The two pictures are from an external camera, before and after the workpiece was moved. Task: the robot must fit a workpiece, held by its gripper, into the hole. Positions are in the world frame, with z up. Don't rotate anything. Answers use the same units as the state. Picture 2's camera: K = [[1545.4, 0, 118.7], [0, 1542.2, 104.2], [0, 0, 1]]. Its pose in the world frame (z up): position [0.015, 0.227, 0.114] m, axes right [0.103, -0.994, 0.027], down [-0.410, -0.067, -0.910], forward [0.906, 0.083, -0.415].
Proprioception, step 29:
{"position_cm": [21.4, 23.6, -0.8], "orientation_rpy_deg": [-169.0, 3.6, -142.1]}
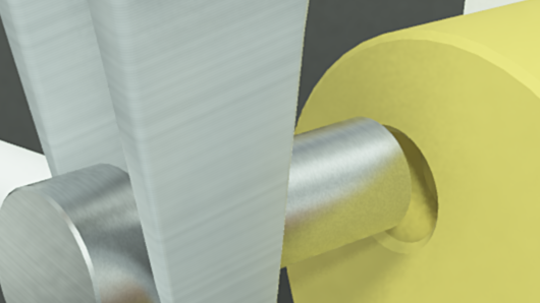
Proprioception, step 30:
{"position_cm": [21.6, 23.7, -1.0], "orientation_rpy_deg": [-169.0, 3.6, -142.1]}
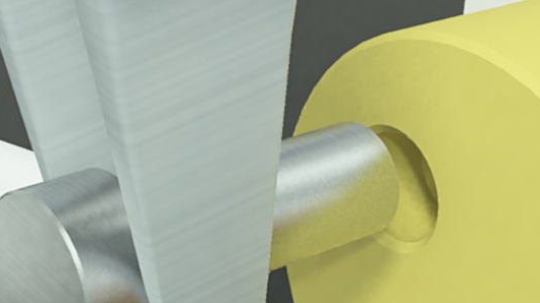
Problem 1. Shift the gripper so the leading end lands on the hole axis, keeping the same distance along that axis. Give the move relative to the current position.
[0.3, 0.3, -0.7]
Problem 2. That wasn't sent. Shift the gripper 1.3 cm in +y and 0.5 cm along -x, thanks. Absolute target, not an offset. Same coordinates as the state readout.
[21.1, 25.0, -1.0]
